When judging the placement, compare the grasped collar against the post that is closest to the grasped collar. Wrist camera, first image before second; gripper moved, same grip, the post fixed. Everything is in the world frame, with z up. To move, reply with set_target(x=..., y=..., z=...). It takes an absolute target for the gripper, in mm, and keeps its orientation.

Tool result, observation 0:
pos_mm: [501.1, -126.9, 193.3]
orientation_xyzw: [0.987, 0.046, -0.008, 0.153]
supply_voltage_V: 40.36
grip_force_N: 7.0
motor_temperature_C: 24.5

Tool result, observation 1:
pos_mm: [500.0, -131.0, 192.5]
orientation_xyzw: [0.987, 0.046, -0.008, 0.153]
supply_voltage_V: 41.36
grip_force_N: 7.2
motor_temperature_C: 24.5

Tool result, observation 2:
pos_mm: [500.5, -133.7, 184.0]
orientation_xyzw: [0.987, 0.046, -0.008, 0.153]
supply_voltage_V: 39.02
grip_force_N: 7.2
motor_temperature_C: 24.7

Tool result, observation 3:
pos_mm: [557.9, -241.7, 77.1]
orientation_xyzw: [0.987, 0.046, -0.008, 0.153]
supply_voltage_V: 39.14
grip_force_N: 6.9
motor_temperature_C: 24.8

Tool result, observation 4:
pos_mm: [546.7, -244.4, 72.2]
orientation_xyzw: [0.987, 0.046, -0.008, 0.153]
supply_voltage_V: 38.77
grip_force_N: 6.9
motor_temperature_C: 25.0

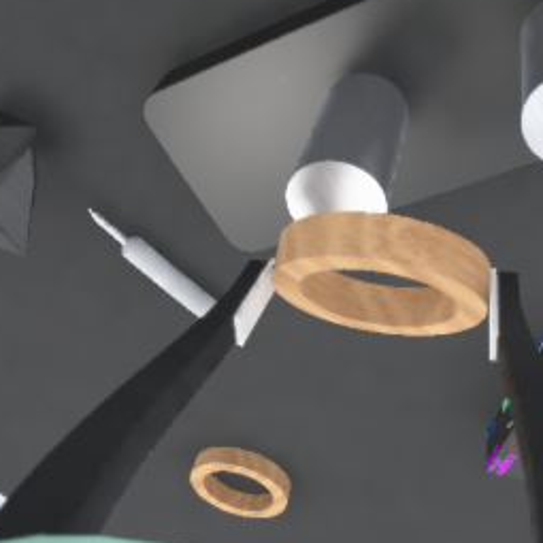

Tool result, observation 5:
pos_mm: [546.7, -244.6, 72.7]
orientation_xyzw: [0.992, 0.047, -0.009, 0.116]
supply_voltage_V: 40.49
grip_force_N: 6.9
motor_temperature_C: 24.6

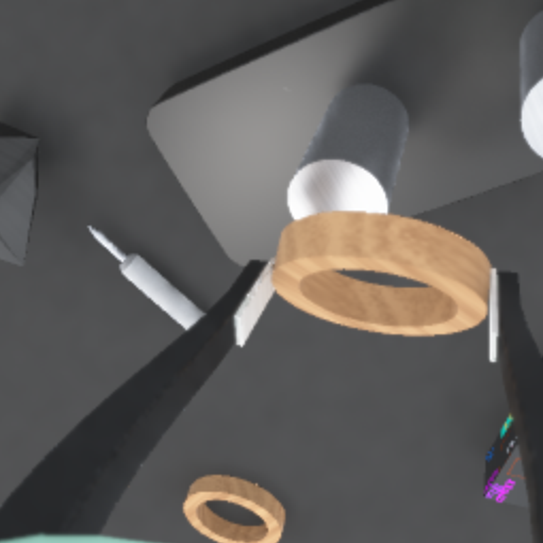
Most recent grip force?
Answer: 6.9 N

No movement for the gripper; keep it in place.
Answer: set_target(x=546.7, y=-244.6, z=72.7)
